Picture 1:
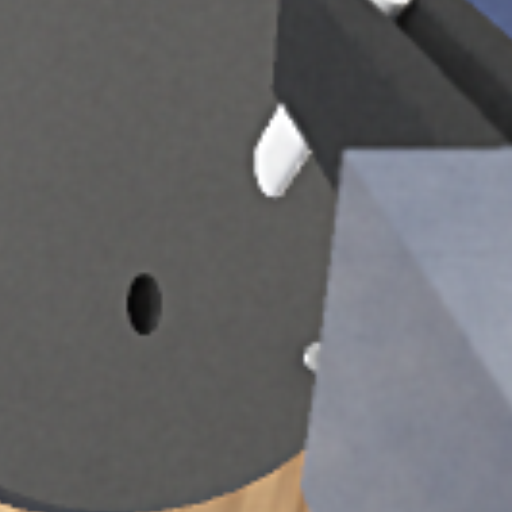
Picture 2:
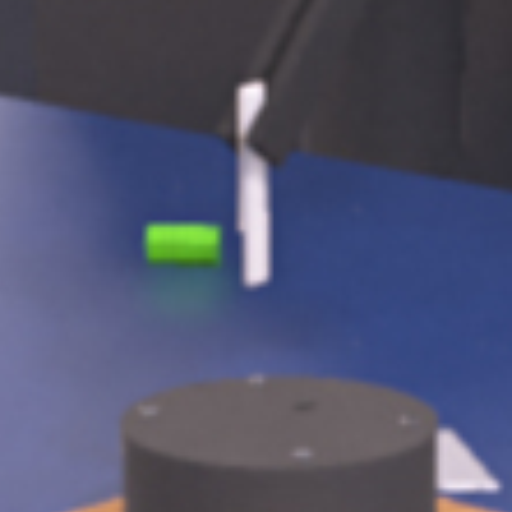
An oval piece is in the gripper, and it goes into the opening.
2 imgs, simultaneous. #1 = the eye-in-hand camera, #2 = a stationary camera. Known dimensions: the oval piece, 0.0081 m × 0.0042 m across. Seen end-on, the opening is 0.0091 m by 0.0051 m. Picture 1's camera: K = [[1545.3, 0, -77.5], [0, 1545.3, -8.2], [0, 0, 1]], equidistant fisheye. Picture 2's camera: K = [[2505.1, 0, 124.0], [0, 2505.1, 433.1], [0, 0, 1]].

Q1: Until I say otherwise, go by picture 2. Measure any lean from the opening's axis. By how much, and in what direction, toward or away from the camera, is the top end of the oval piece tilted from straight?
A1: 7.0° toward the camera
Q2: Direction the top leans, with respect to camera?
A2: Toward the camera.
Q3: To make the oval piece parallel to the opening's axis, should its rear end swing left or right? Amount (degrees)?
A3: right, 1.0°
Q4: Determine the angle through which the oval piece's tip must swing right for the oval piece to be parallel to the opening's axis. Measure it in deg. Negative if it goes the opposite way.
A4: -1.0
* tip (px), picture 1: (271, 166)
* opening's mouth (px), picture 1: (144, 304)
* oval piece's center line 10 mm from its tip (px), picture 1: (289, 137)
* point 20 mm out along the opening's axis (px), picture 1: (177, 280)
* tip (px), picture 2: (256, 279)
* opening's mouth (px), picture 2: (305, 406)
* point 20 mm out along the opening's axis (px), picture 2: (305, 337)
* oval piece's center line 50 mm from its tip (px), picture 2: (251, 102)
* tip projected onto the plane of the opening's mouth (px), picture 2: (256, 409)
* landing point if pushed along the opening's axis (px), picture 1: (197, 229)
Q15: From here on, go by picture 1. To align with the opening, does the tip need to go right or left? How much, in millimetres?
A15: left, 8 mm
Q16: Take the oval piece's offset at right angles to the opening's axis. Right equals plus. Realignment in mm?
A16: -8 mm
